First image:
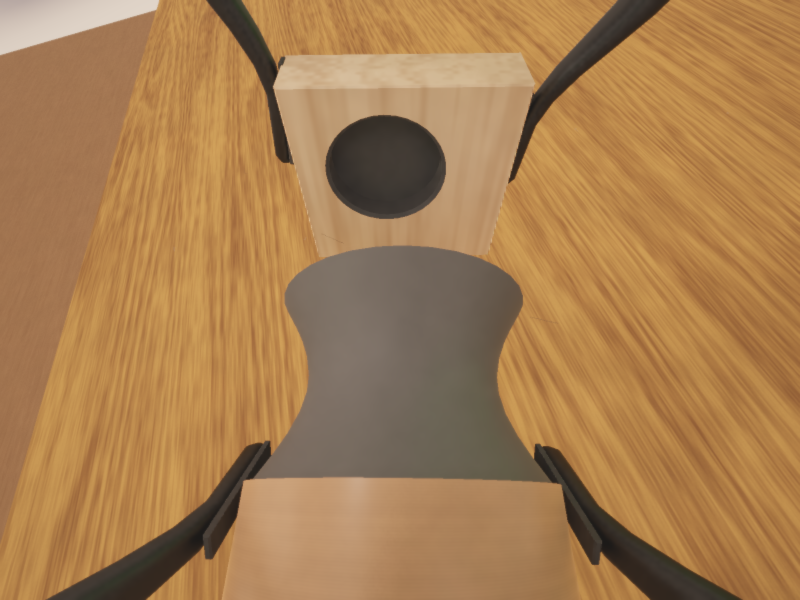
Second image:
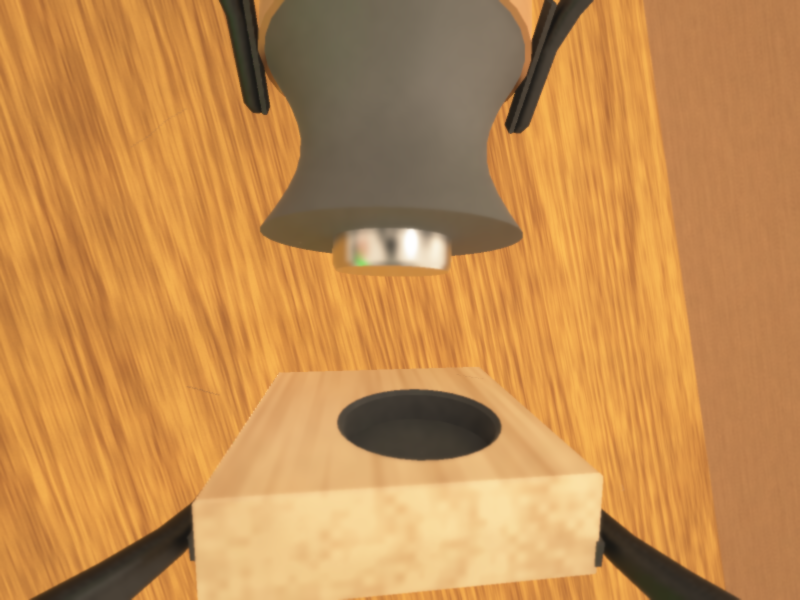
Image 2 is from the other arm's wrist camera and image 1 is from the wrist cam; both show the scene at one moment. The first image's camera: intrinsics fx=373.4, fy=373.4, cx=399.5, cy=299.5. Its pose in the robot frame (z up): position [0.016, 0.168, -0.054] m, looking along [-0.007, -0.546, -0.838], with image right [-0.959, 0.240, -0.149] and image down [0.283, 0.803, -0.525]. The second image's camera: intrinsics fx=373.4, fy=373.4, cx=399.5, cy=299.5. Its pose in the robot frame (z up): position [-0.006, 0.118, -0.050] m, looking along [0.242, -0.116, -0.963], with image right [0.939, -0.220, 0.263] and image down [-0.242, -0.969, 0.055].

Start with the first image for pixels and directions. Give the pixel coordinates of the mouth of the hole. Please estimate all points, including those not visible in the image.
(386, 173)
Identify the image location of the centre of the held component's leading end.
(403, 288)
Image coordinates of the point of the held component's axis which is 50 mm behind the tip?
(401, 520)
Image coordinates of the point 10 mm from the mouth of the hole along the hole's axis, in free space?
(385, 198)
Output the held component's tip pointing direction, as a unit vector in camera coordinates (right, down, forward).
[0.01, -0.88, 0.47]
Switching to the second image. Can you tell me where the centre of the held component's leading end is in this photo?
(391, 271)
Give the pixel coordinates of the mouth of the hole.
(418, 417)
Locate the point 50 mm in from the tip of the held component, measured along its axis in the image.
(395, 50)
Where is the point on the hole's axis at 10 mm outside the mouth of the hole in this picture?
(419, 368)
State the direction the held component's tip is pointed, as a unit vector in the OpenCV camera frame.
[-0.02, 1.00, -0.02]
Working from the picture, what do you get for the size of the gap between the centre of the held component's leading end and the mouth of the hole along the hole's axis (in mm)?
28 mm
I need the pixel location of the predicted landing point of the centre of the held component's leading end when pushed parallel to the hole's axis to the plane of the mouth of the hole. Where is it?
(391, 393)
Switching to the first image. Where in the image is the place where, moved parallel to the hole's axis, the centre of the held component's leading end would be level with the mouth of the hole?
(401, 212)
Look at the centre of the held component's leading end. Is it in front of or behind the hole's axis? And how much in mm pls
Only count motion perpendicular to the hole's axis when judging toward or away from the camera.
behind, 13 mm
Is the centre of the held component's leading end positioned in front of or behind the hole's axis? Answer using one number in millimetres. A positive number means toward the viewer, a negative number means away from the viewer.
-13
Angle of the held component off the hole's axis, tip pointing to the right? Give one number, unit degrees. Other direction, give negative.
1
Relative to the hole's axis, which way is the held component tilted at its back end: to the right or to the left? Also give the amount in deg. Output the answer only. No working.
left, 1°
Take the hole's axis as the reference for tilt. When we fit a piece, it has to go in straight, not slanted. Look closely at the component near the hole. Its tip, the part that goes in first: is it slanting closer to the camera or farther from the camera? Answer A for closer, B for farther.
A
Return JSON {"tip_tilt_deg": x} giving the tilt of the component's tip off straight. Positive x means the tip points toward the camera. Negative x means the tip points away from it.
{"tip_tilt_deg": 8}
